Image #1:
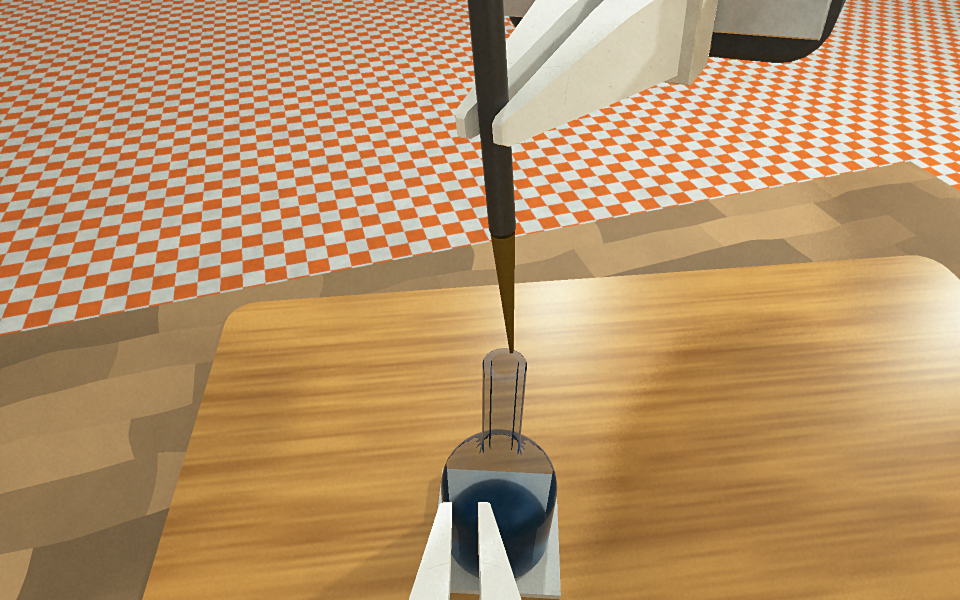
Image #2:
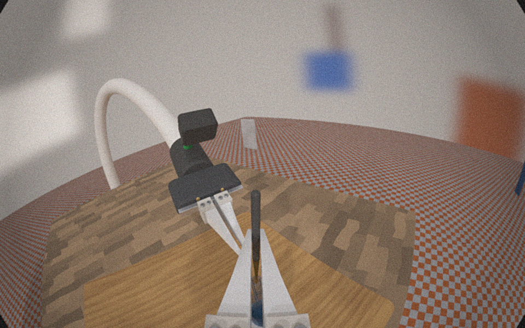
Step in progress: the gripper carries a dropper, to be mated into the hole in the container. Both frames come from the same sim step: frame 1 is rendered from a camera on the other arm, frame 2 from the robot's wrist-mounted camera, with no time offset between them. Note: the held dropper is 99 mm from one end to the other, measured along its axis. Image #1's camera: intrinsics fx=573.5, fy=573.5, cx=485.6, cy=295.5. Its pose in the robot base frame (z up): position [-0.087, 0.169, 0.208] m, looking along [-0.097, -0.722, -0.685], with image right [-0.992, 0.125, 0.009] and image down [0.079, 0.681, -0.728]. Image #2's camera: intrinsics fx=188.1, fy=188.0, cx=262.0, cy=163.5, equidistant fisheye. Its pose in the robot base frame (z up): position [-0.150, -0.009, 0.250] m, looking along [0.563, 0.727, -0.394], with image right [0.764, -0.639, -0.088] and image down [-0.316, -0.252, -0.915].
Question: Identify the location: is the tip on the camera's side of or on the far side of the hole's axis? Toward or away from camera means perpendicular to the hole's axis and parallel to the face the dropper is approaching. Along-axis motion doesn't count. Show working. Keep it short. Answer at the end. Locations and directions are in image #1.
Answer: Image #1: tip at (511, 352), hole at (504, 363)
Image #2: tip at (256, 283), hole at (256, 280)
Let g be the gap along the axis, d the offset away from image #1's camera, and s the offset to the right in image #1
s ≈ 1.6 mm
In image #1 it looks 3.1 mm out along the axis: 0.64 g + 0.77 d - 0.01 s = 3.1
In image #2 it looks -3.0 mm out along the axis: 0.53 g - 0.81 d - 0.25 s = -3.0
Solving: g = 0.6 mm, d = 3.6 mm
Final answer: far side

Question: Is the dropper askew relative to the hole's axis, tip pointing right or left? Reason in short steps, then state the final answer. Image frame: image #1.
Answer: Tip at (511, 352)
50 mm back along its center line: (498, 179)
If it were straight, that would be at (521, 185)
The difference has a component of 23.2 px left
At about 4.99 px/mm, that's 23.2 / 4.99 = 4.6 mm
Its upper end leans asin(4.6 / 50) = 5° that way, so its tip points right
Final answer: right

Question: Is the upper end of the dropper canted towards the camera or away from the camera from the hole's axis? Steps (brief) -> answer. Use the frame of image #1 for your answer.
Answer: If it were straight, the dropper would be seen about 41° from end-on
It's seen about 44° from end-on
Its upper end leans 44 - 41 = 3° away from the camera, so its tip points towards the camera
Final answer: away

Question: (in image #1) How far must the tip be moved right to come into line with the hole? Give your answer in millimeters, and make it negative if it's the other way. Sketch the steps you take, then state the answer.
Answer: Tip at (511, 352), hole at (504, 363)
Gap along the axis ≈ 0.6 mm
Pushed straight in, it lands at (511, 353)
Its miss has a component of 6.1 px right
Scale that way ≈ 3.9 px/mm
Offset = 6.1 / 3.9 = 1.6 mm
Final answer: -1.6

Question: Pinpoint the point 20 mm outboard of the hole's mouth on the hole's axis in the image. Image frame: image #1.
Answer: (507, 307)

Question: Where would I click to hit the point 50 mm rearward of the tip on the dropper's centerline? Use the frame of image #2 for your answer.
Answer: (256, 248)

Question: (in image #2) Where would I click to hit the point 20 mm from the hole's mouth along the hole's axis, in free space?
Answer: (253, 268)

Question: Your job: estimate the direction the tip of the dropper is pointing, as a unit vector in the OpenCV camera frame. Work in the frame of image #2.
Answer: [-0.01, 0.92, 0.39]

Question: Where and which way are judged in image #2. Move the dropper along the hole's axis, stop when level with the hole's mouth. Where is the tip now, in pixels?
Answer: (256, 283)
